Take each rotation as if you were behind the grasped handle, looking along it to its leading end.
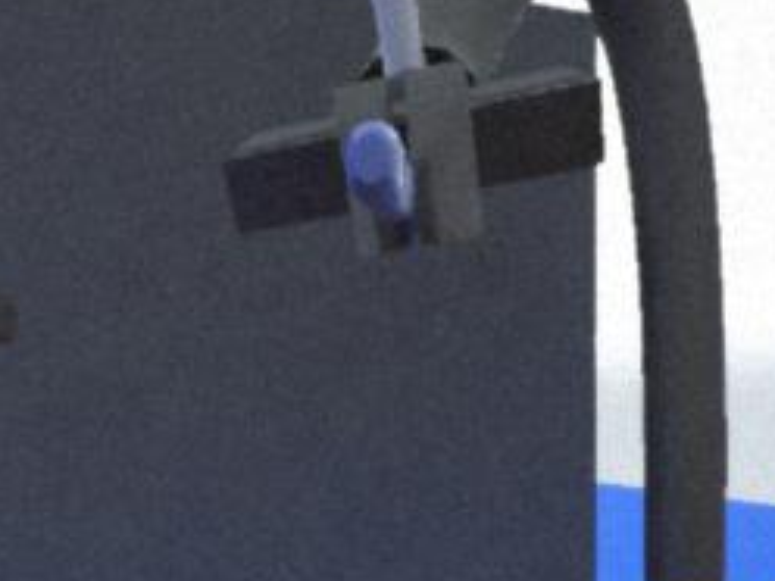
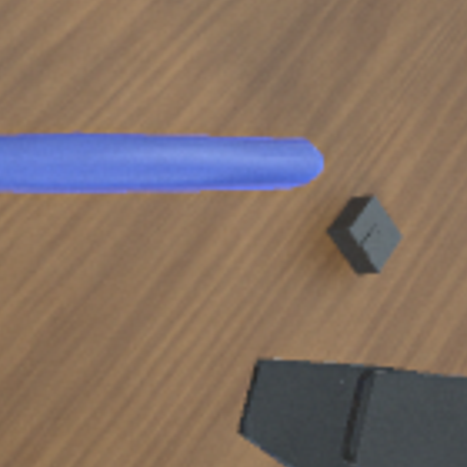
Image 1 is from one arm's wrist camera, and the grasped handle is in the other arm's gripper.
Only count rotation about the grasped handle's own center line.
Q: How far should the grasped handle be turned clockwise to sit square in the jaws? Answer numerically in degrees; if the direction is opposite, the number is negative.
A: 12

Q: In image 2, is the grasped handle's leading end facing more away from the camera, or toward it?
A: away
